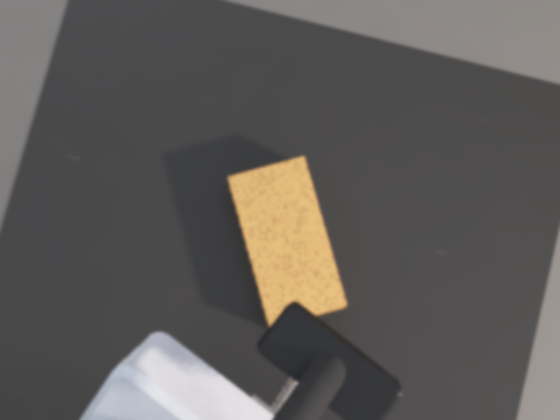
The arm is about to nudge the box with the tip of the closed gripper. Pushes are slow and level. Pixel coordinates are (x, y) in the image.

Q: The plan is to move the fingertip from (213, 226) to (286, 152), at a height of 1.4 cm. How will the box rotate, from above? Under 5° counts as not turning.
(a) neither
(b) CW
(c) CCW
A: b
